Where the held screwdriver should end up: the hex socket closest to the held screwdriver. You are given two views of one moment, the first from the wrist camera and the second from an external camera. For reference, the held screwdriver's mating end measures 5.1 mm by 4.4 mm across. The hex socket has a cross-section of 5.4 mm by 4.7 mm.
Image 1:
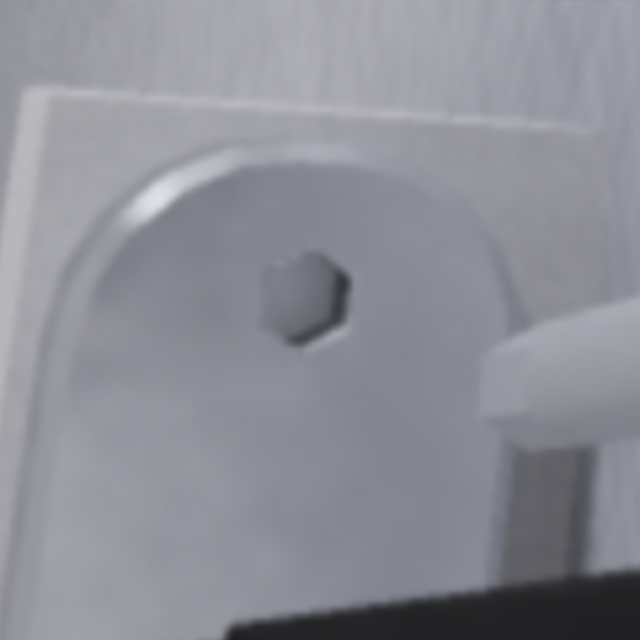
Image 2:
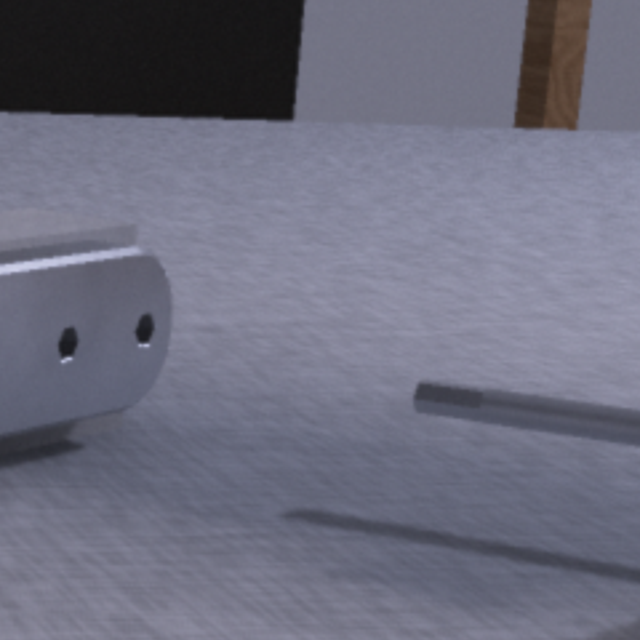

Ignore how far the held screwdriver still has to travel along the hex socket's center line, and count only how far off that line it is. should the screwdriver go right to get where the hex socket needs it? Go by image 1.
no
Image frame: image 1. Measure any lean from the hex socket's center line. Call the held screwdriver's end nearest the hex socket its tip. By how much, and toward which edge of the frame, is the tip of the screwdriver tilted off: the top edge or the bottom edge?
8° toward the bottom edge
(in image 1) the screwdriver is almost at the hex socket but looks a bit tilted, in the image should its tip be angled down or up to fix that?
its tip should be angled up.
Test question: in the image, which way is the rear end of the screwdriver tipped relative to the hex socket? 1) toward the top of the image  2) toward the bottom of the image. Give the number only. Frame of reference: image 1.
1
